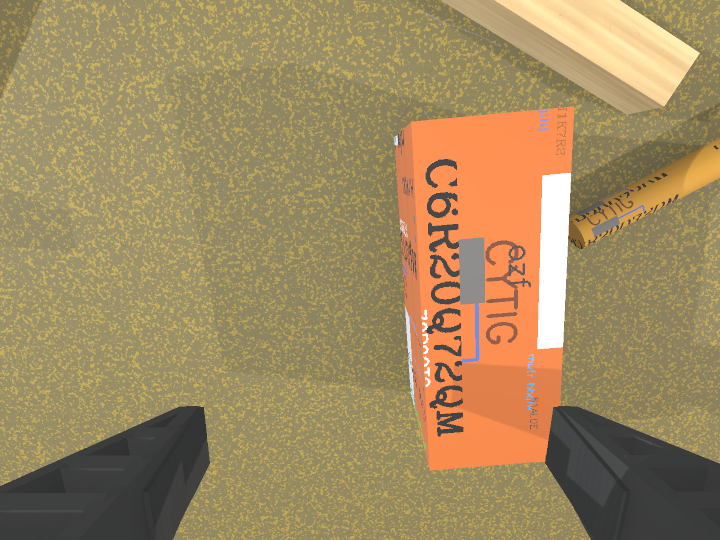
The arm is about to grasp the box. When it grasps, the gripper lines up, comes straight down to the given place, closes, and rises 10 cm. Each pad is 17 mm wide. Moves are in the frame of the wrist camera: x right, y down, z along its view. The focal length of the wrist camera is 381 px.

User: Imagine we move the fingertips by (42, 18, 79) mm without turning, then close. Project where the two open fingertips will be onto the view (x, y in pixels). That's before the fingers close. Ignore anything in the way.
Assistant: (367, 399) and (553, 399)

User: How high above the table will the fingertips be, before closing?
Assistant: 31 mm

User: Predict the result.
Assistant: It's held firmly, and lifts cleanly.

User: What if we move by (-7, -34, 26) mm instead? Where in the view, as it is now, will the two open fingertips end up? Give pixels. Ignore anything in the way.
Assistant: (218, 292) and (487, 293)

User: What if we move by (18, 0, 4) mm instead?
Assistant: (280, 429) and (608, 429)

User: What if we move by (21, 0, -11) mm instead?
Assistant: (280, 455) and (664, 455)

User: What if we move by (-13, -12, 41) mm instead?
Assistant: (217, 352) and (457, 352)
